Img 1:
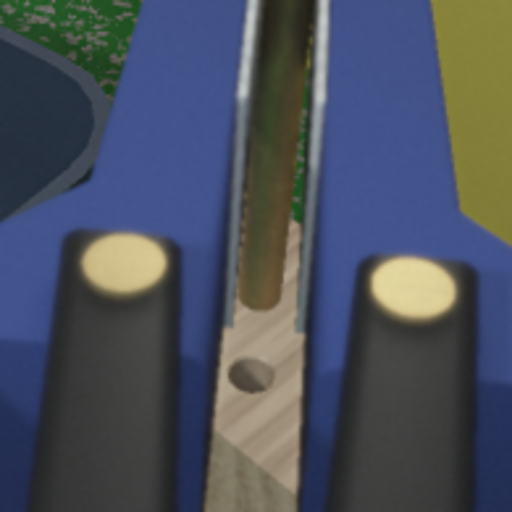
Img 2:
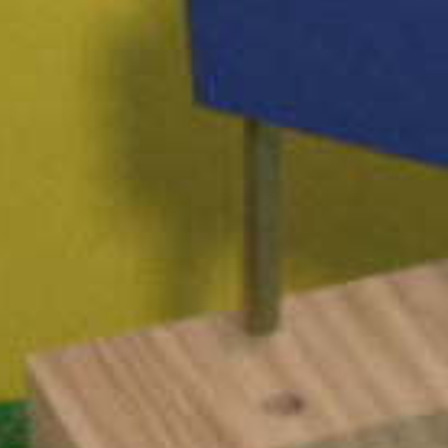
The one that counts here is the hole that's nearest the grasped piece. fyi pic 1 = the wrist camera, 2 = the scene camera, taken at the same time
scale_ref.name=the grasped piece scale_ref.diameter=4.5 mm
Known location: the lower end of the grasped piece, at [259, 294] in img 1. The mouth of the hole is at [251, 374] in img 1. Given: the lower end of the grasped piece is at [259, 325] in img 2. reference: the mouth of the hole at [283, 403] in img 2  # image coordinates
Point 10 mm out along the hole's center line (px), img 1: [257, 304]
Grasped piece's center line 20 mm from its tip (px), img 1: [274, 150]
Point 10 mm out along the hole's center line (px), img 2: [278, 322]
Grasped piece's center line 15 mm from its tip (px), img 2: [260, 203]
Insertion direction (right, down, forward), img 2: [-0.04, 0.89, 0.45]
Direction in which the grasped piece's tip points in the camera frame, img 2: [-0.09, 0.89, 0.46]
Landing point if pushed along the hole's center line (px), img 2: [263, 397]
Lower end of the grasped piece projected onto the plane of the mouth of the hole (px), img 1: [254, 356]
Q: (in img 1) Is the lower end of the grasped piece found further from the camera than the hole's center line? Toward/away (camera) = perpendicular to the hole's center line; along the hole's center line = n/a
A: Yes
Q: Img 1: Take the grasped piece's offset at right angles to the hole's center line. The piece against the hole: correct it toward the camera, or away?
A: toward the camera
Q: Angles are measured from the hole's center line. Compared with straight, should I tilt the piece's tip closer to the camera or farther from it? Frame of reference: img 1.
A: Closer to the camera.
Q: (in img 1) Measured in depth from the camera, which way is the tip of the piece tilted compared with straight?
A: Away from the camera
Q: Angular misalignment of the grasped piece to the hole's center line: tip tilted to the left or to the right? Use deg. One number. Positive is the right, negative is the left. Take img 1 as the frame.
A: -1
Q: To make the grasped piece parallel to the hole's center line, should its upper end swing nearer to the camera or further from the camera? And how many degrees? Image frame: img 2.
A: 1° further
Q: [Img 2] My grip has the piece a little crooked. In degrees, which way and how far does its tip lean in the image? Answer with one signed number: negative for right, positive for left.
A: 3°
